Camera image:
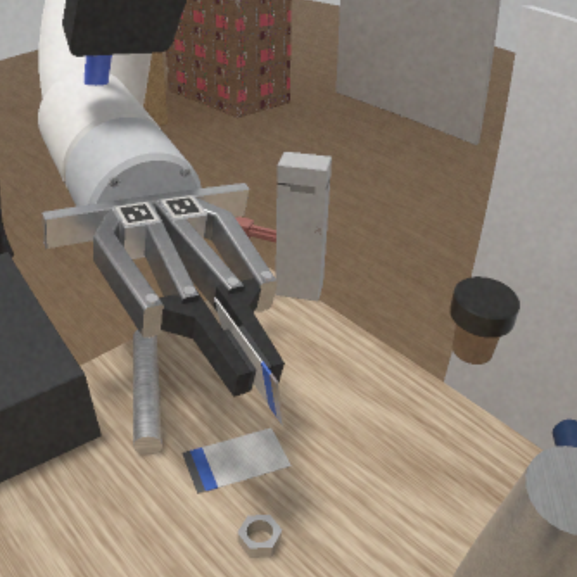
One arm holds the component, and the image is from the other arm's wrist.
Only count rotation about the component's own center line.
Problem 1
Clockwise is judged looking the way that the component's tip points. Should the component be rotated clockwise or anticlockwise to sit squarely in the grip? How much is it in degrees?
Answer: 17 degrees anticlockwise

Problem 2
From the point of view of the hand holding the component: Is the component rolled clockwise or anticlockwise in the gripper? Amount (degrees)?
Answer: 17 degrees clockwise
